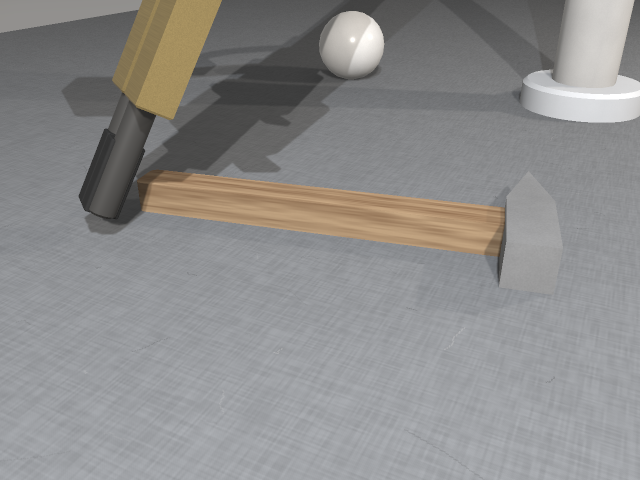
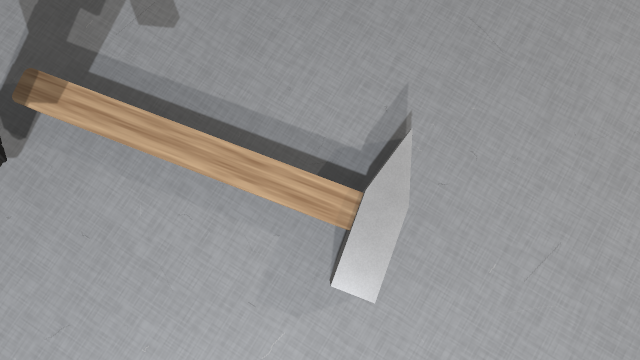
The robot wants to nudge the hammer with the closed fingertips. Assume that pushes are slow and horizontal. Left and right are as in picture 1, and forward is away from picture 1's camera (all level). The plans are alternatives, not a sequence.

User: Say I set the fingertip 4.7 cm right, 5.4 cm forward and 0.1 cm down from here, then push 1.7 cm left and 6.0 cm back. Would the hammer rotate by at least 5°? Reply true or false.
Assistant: true

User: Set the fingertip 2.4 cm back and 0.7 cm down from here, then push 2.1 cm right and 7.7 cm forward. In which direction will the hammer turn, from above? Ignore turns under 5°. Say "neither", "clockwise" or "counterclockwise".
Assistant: clockwise

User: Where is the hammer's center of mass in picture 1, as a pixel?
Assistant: (498, 229)

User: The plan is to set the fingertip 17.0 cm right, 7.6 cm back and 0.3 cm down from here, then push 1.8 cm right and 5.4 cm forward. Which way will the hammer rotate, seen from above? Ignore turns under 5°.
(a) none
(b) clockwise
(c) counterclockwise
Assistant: c

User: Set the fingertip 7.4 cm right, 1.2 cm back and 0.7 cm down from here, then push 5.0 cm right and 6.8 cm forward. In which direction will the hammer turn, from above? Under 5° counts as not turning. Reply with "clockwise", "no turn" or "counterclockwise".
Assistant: clockwise

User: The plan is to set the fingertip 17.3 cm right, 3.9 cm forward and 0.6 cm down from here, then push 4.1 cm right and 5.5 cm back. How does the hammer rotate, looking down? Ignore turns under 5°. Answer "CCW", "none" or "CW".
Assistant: CW
